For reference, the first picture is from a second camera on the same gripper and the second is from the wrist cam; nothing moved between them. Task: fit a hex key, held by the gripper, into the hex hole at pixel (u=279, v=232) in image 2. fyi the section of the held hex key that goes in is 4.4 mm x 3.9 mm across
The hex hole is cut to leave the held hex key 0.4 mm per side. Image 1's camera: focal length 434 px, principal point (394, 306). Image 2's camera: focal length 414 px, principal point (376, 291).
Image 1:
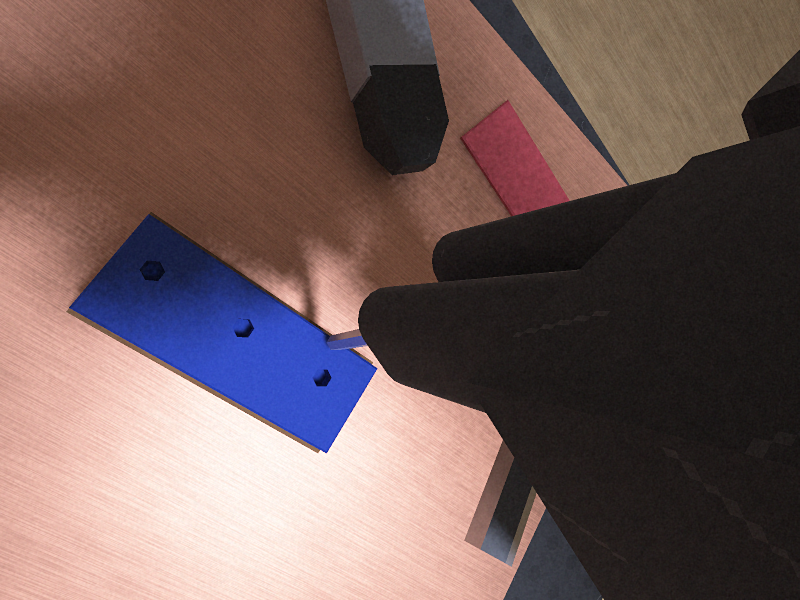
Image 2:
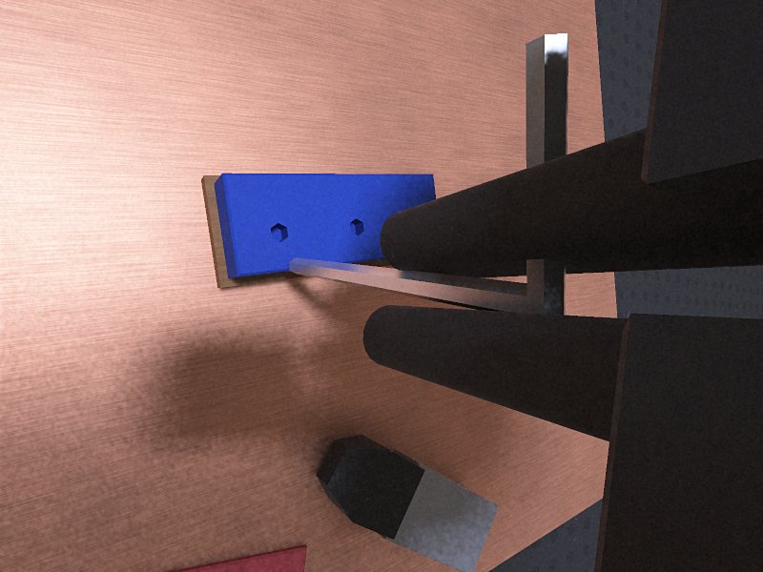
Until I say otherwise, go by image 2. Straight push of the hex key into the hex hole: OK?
Not yet. Swing the hex key's tail end 7° up in the image, pivoting on its tip. Shift the hex key 9.7 mm up in the image and 1.0 mm closer to the camera. Then slide it straight in.

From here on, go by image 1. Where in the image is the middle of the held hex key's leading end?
(334, 342)

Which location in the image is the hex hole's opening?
(322, 377)

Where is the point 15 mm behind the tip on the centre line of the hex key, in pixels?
(355, 338)

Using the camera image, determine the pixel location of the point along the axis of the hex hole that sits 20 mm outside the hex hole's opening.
(344, 387)

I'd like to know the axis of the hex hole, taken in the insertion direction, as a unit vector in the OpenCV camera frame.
[-0.41, 0.04, 0.91]

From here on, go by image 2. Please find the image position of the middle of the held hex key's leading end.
(295, 265)

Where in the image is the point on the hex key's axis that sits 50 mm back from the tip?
(401, 282)

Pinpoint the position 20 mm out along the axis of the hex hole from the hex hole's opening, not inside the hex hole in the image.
(307, 221)

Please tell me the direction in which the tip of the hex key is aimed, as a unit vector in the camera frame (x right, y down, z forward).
[-0.53, -0.11, 0.84]

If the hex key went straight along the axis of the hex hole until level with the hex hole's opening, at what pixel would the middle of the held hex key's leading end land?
(293, 265)

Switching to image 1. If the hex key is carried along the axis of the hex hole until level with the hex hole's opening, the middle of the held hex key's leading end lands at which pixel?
(332, 342)

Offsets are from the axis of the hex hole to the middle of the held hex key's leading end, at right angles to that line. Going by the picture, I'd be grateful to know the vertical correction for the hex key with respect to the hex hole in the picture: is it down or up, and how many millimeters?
Down, 9.8 mm

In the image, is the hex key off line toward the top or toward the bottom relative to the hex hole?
Toward the top
